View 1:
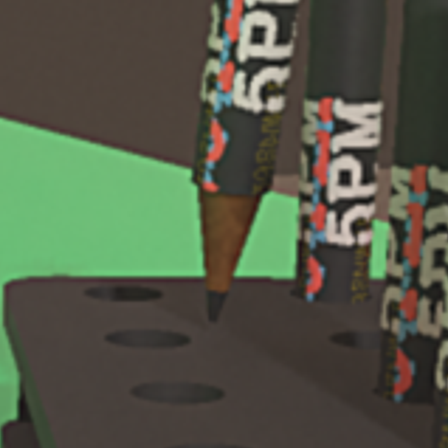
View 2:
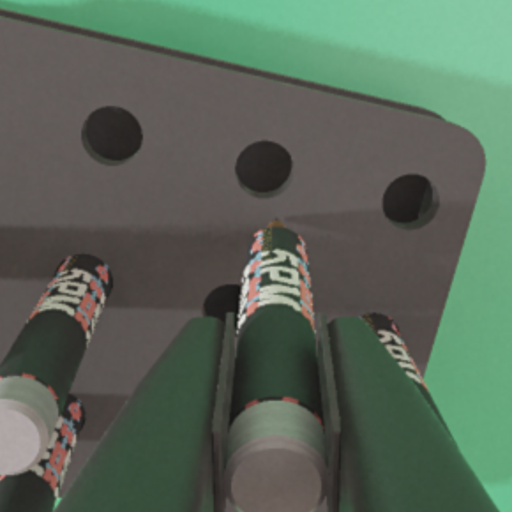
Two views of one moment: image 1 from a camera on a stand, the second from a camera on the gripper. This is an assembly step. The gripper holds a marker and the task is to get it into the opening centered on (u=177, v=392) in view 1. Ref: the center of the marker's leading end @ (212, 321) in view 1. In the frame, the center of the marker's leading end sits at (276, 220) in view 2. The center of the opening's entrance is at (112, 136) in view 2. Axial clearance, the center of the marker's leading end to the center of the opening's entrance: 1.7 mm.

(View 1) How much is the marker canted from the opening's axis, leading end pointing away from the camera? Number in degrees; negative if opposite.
2.0
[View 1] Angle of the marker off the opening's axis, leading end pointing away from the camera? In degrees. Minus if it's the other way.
2.0
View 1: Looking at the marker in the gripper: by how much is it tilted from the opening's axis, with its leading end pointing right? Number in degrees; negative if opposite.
-5.0
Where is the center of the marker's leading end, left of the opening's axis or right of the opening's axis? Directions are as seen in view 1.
right
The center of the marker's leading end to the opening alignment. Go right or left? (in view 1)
left
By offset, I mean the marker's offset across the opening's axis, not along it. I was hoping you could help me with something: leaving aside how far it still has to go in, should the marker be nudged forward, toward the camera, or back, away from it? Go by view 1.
forward
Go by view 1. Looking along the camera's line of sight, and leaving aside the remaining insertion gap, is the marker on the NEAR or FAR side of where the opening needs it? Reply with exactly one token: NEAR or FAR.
FAR
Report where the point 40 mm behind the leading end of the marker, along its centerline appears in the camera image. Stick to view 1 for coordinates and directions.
(247, 66)
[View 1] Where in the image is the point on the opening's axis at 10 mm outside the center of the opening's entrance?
(180, 323)
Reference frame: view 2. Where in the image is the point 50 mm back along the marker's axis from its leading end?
(276, 317)
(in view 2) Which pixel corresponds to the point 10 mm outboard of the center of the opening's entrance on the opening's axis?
(105, 144)
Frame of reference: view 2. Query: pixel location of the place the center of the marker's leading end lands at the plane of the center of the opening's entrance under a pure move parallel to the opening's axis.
(275, 218)
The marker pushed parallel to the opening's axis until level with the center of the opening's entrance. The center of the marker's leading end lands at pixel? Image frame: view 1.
(212, 332)
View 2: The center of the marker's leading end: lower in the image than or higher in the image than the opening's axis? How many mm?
lower, 20 mm
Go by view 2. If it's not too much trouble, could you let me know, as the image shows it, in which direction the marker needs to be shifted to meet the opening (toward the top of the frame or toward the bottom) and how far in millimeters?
Toward the top of the frame, 20 mm
